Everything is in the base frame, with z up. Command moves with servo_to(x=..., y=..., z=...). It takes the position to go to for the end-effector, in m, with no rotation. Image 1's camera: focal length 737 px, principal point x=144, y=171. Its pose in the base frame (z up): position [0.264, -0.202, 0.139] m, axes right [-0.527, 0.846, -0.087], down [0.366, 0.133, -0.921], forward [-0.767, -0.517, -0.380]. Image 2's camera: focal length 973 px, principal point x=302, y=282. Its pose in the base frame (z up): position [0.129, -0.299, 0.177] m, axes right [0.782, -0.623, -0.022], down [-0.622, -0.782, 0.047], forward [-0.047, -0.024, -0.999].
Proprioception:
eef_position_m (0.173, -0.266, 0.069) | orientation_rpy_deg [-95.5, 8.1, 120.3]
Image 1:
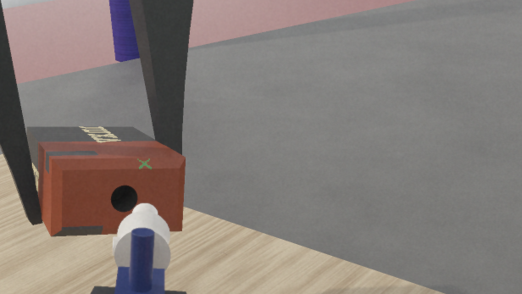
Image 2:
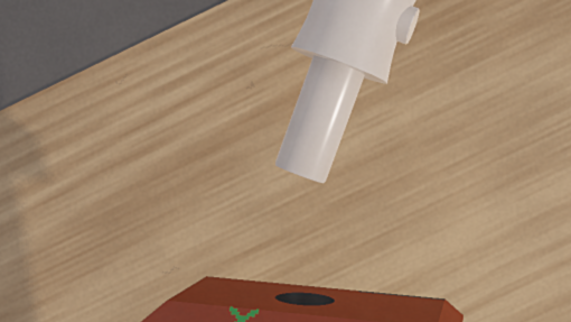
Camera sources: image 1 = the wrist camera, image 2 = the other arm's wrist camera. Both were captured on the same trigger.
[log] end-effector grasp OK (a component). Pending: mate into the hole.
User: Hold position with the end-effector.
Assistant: servo_to(x=0.173, y=-0.266, z=0.069)
